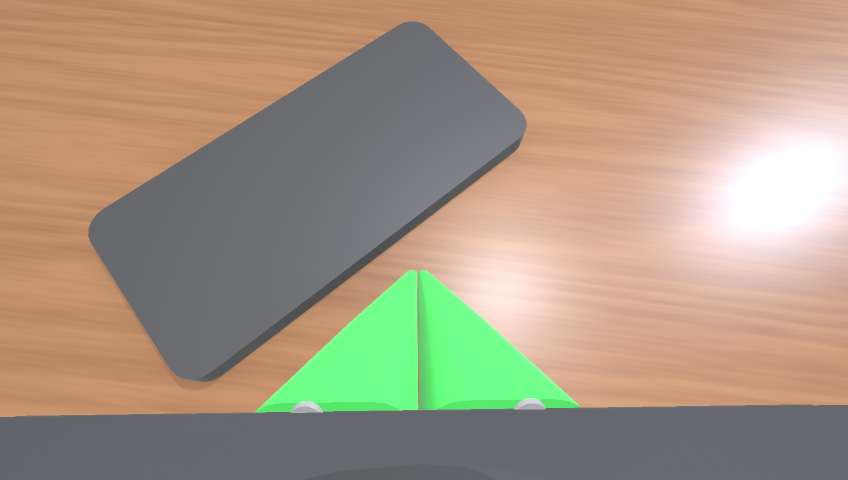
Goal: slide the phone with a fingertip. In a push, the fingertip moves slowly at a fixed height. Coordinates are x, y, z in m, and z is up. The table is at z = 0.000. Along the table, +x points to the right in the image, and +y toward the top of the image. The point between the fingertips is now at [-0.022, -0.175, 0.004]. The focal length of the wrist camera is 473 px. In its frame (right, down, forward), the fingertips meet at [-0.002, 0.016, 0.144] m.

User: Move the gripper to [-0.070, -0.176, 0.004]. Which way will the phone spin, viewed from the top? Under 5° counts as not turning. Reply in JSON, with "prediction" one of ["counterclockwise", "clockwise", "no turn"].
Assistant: {"prediction": "clockwise"}

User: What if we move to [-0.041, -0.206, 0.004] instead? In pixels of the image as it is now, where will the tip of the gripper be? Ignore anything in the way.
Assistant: [349, 398]

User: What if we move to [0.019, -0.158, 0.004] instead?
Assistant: [546, 240]
